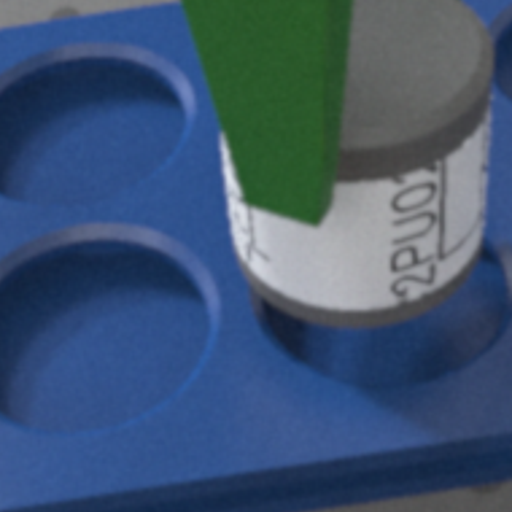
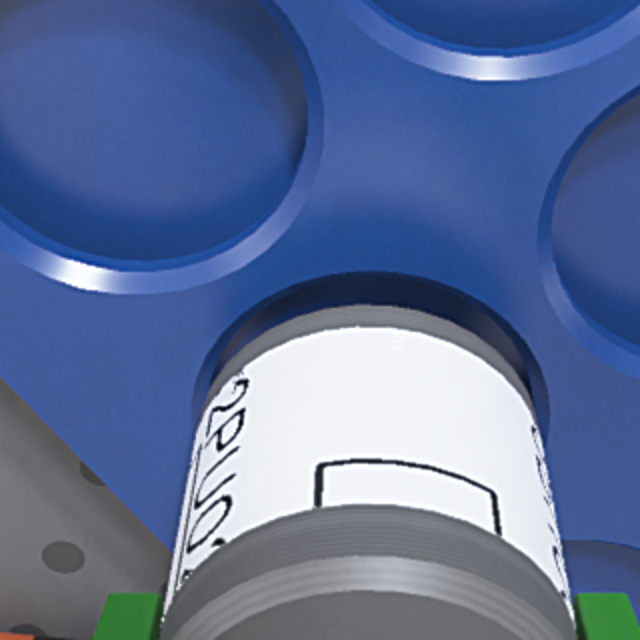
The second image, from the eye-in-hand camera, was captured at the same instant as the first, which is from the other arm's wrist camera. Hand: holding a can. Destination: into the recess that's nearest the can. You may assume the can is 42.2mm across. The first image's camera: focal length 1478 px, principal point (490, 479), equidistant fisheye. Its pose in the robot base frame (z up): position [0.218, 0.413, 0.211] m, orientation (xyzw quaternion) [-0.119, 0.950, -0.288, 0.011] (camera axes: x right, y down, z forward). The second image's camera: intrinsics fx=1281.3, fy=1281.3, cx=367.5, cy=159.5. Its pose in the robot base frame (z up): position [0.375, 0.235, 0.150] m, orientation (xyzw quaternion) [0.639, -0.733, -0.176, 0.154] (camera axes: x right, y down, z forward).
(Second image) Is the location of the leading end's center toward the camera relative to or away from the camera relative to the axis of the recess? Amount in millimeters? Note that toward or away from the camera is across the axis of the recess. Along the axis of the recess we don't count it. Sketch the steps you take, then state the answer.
The second image: leading end at (367, 437), recess at (370, 423)
The first image: leading end at (358, 240), recess at (384, 279)
Let g be the gap along the axis, d the offset away from the second image's camera, and s the offset to the right in the second image
s ≈ -0.3 mm
In the second image it looks 1.7 mm out along the axis: 0.63 g + 0.78 d = 1.7
In the first image it looks 6.8 mm out along the axis: 0.66 g - 0.31 d + 0.69 s = 6.8
Solving: g = 8.4 mm, d = -4.6 mm
Answer: Toward, 4.6 mm

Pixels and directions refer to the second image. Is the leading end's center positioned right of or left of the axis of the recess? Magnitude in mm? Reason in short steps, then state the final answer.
Leading end at (367, 437), recess at (370, 423)
Gap along the axis ≈ 8.5 mm
Pushed straight in, it lands at (367, 395)
Its miss has a component of 2.4 px left
Scale that way ≈ 7.58 px/mm
Offset = 2.4 / 7.58 = 0.3 mm
Answer: Left, 0.3 mm

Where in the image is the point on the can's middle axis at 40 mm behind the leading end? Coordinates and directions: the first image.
(353, 63)

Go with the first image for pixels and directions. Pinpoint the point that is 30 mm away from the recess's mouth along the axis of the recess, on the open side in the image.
(383, 156)

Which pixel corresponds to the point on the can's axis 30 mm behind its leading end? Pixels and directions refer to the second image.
(367, 623)

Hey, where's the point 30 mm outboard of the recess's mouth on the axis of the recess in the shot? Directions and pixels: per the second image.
(370, 594)

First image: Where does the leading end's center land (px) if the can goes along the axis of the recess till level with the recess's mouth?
(359, 273)

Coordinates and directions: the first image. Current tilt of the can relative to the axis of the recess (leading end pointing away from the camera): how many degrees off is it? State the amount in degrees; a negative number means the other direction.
0
